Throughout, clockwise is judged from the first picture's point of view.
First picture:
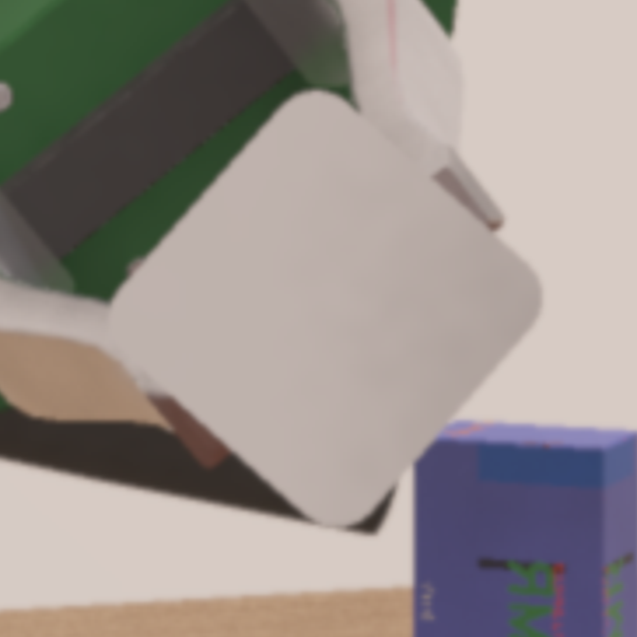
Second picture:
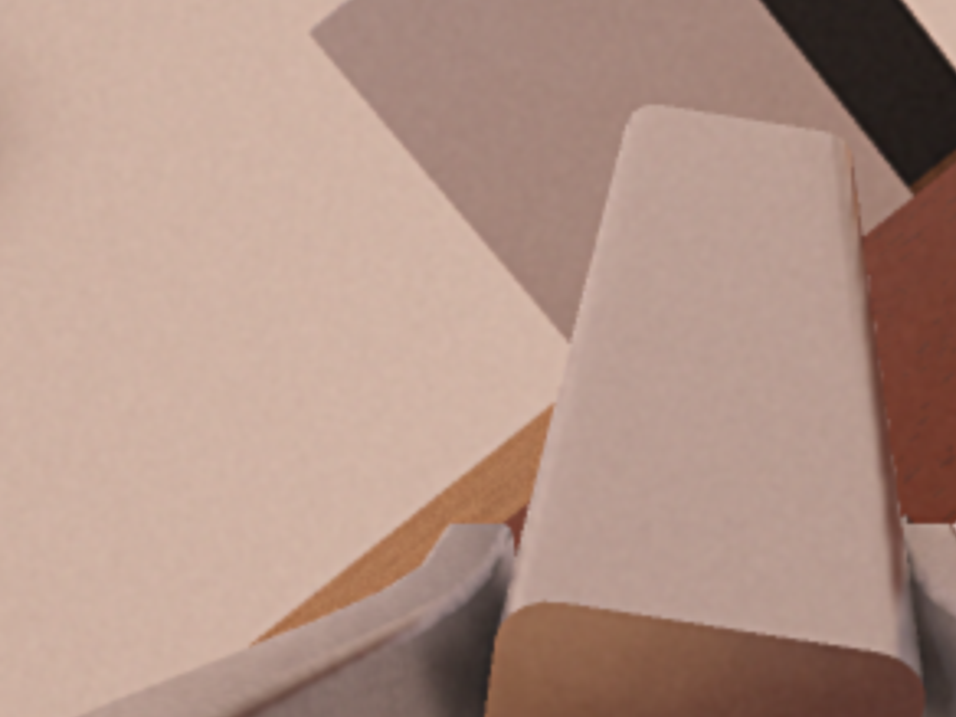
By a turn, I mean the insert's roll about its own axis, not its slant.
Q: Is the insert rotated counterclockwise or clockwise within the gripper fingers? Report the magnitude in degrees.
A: 9° counterclockwise
